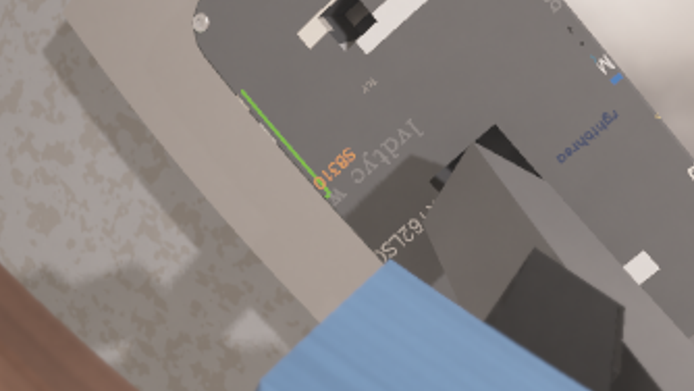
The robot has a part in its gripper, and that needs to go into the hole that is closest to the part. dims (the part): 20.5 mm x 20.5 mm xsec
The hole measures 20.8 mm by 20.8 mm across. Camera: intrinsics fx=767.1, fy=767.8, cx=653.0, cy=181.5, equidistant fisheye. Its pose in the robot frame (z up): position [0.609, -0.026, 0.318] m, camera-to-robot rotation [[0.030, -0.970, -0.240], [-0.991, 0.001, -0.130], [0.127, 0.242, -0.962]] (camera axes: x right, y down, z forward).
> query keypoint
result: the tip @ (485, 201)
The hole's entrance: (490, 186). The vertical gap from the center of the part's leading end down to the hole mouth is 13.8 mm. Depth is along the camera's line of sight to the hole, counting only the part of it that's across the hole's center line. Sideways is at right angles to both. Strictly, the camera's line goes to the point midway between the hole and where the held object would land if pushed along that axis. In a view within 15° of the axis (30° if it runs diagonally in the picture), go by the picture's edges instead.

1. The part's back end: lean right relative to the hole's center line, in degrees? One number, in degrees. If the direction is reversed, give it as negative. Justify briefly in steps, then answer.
Tip at (485, 201)
20 mm back along its center line: (512, 242)
If it were straight, that would be at (477, 230)
The difference has a component of 38.0 px right
At about 5.2 px/mm, that's 38.0 / 5.2 = 7.3 mm
Its back end leans asin(7.3 / 20) = 21° that way, so its tip points left
=> 21
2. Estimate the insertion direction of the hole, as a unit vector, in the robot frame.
[0.00, 0.00, -1.00]
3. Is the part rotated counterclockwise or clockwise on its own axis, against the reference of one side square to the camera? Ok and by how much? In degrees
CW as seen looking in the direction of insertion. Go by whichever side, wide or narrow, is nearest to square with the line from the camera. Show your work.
Across its tip, its midline runs from (461, 240) to (511, 162)
Square to the camera, that would run from (446, 228) to (525, 175)
So it's rolled about 27° counterclockwise
=> 27° counterclockwise
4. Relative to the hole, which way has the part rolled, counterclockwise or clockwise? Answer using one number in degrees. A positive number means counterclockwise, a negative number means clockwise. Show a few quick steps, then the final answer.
Across its tip, its midline runs from (461, 240) to (511, 162)
Matched to the hole, that would run from (451, 234) to (520, 169)
So it's rolled about 16° counterclockwise
=> 16
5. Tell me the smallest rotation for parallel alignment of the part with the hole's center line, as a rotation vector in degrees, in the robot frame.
[-20, 9, 0]
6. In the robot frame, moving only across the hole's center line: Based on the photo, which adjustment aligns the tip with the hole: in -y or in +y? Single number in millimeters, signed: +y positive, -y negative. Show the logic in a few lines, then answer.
Move right ≈ 0.0 mm, along [-0.31, -0.95, 0.00]
Move away from the camera ≈ 0.0 mm, along [-0.95, 0.31, 0.00]
y: 0.0 × -0.95 + 0.0 × 0.31 = 0.0 mm
=> 0.0
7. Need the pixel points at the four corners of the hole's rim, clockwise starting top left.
(428, 181), (495, 123), (553, 190), (487, 246)
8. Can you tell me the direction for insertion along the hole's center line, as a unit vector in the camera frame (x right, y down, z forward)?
[-0.13, -0.24, 0.96]
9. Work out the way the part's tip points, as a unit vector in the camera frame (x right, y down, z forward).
[-0.45, -0.37, 0.81]
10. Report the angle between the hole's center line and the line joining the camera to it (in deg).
15
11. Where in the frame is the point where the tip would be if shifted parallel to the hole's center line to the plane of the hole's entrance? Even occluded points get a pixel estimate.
(490, 186)
